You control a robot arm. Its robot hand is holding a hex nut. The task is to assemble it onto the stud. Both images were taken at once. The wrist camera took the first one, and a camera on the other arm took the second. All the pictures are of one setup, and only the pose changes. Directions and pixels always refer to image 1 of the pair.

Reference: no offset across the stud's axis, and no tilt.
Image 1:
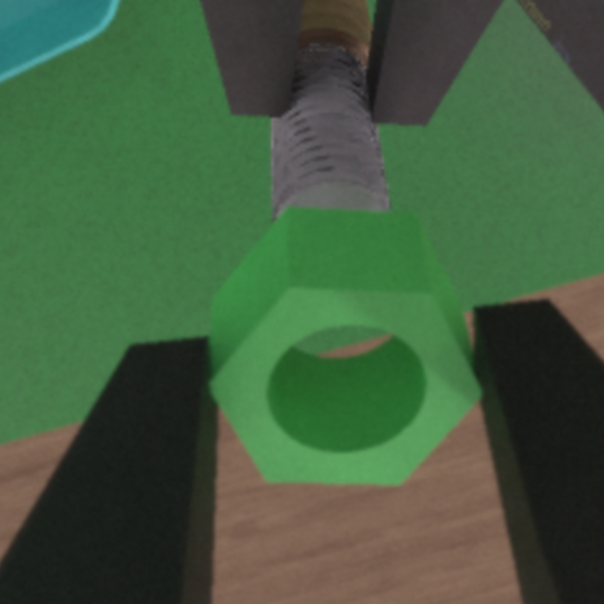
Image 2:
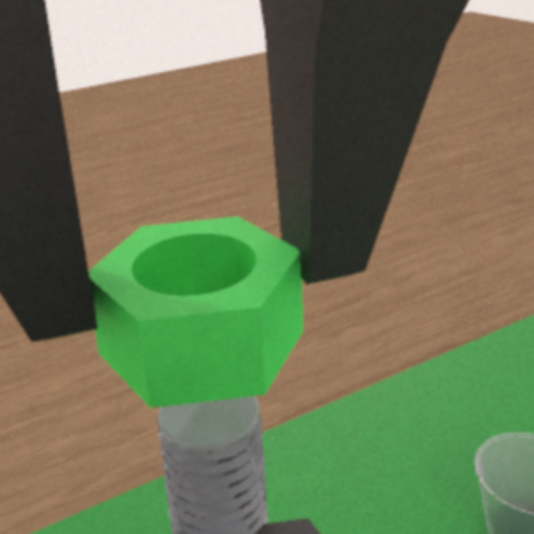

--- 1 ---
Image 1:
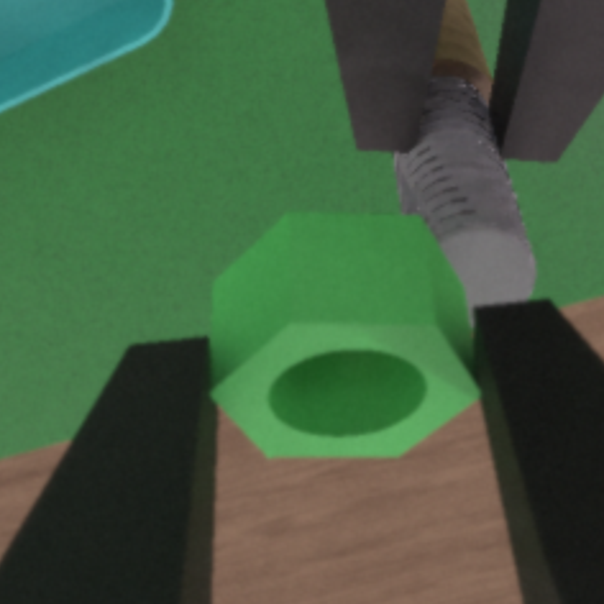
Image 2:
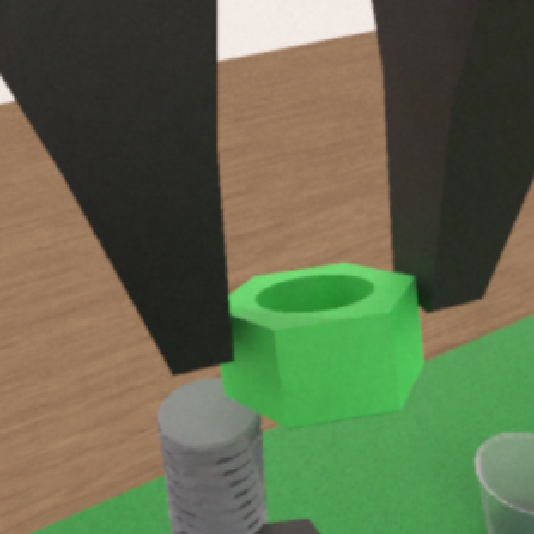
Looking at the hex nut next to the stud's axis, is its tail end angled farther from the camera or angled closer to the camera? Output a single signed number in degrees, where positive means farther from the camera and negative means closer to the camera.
15.5

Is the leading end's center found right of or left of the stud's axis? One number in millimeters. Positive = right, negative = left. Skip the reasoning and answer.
-12.1
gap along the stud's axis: 3.7 mm
